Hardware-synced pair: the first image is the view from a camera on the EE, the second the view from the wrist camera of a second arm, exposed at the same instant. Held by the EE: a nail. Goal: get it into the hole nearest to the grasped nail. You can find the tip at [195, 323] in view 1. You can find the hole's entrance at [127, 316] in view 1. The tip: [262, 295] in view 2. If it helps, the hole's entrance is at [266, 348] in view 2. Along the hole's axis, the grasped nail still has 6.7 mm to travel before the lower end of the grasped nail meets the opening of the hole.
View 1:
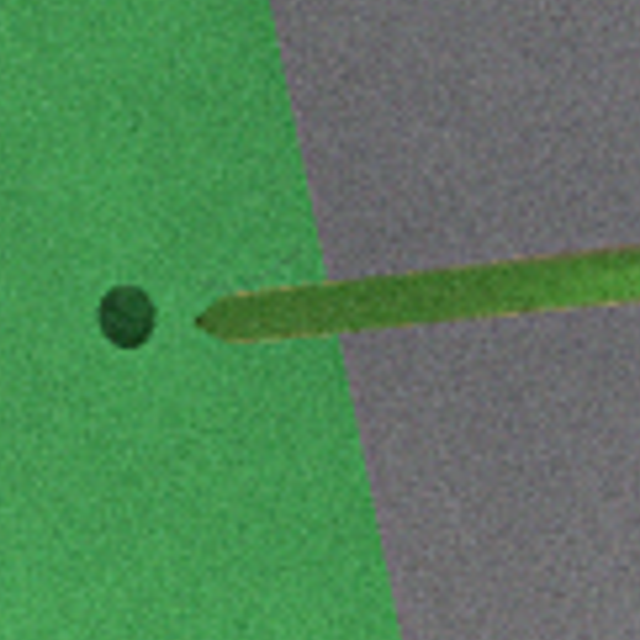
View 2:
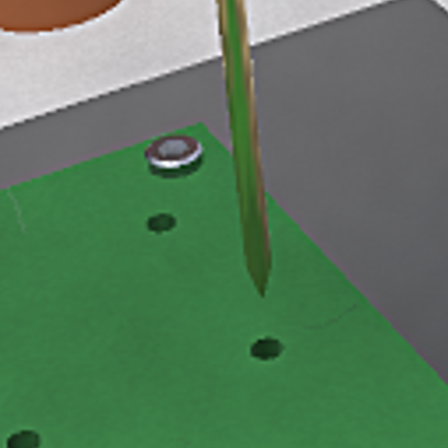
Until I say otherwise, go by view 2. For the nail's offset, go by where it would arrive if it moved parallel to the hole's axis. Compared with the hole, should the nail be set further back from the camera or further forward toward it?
Further back

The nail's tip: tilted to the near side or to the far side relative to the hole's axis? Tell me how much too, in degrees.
far side, 1°

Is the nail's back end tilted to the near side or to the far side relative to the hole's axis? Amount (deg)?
near side, 1°
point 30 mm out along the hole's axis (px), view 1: [466, 266]
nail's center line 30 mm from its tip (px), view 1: [564, 281]
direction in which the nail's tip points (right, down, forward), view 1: [-0.49, 0.09, 0.87]
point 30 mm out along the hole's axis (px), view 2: [232, 67]
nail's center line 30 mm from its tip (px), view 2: [230, 2]
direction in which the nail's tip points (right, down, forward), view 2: [0.06, 0.80, 0.60]
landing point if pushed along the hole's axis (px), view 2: [269, 353]
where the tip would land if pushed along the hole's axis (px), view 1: [128, 332]

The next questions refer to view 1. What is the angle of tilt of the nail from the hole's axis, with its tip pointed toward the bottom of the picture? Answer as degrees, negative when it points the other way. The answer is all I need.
-1
